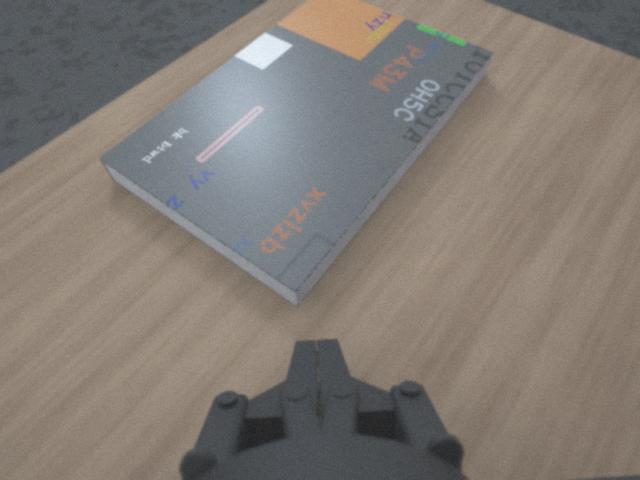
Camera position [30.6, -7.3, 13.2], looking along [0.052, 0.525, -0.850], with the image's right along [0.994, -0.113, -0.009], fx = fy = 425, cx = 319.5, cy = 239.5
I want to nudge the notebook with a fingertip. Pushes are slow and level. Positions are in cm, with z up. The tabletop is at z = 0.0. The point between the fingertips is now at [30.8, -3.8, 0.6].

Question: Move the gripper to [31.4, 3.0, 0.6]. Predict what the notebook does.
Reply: It slides, and turns clockwise by about 15° (seen from above).

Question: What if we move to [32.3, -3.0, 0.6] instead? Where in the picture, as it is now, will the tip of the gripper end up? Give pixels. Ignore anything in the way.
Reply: [363, 330]

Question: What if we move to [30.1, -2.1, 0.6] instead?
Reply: [287, 310]
